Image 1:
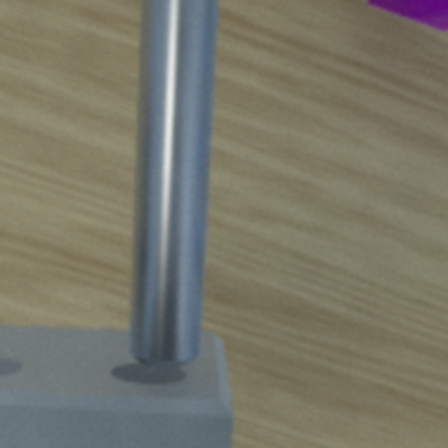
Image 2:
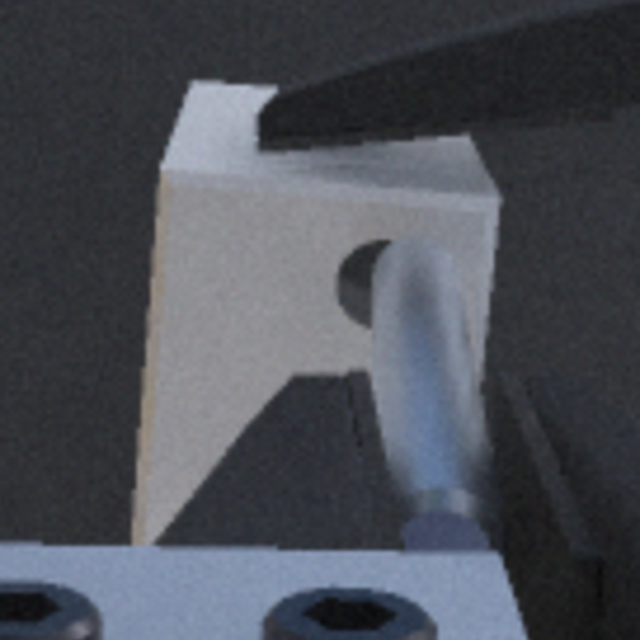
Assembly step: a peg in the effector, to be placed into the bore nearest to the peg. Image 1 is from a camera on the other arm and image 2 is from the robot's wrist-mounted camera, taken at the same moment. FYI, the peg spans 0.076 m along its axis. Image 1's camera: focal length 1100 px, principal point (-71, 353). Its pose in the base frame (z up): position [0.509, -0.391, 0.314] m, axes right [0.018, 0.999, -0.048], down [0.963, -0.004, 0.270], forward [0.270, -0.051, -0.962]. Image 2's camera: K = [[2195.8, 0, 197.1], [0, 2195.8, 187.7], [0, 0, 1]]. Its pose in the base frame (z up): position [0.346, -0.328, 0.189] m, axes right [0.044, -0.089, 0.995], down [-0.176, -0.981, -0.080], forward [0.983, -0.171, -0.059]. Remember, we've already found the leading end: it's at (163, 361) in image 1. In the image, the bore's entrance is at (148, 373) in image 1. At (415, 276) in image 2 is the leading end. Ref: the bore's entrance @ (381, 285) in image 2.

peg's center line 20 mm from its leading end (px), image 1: (171, 178)
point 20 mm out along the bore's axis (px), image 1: (155, 196)
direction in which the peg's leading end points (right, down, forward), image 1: [0.01, 0.97, 0.24]
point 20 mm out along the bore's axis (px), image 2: (390, 338)
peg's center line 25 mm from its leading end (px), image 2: (421, 341)
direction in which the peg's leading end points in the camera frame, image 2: [0.08, -0.17, 0.98]
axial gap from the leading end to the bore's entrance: 2.3 mm
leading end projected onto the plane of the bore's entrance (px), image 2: (413, 270)
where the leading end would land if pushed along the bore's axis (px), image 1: (163, 381)
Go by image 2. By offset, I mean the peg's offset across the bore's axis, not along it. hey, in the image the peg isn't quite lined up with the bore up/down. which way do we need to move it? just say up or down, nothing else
down
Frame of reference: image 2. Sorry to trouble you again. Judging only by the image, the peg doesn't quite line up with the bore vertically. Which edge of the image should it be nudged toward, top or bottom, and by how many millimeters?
Bottom, 1.4 mm
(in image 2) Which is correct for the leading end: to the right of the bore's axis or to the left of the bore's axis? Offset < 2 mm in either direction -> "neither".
right
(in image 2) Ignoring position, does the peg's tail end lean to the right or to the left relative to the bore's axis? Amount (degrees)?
2° left
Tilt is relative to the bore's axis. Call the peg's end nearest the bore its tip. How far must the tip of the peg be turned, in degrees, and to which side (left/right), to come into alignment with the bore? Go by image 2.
2 degrees, left
